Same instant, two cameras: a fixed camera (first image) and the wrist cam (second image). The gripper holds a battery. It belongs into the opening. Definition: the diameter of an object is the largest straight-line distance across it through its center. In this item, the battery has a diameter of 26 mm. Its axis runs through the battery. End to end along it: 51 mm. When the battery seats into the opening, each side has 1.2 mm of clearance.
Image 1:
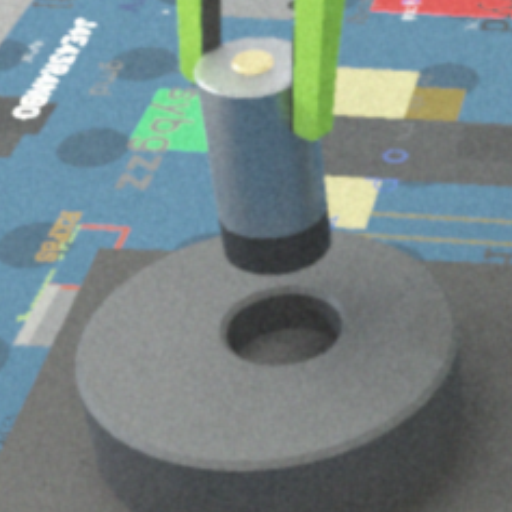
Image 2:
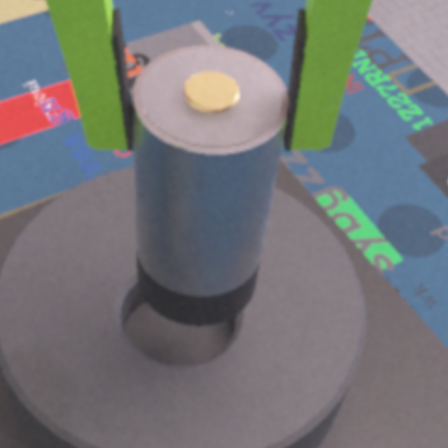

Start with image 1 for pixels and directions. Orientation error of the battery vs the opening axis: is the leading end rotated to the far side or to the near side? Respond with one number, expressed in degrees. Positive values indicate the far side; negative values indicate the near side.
0
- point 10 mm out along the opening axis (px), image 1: (279, 292)
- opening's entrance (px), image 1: (283, 324)
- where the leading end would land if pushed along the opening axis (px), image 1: (287, 309)
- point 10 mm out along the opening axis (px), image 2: (180, 287)
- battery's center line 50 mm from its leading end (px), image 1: (253, 65)
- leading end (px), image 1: (278, 244)
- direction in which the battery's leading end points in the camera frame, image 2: [-0.06, 0.52, 0.85]
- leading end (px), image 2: (196, 277)
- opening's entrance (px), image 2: (179, 311)
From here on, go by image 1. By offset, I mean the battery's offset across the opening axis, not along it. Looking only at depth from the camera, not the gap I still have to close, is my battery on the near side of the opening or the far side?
It's on the far side.
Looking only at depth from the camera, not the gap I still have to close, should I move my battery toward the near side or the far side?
Toward the near side.
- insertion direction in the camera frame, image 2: [-0.06, 0.52, 0.85]
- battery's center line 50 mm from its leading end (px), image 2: (211, 95)
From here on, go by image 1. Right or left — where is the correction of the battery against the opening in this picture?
Left
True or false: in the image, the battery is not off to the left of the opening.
True
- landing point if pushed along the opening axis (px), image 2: (192, 328)
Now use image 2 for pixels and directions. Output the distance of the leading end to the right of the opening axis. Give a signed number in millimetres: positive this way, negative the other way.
3.6
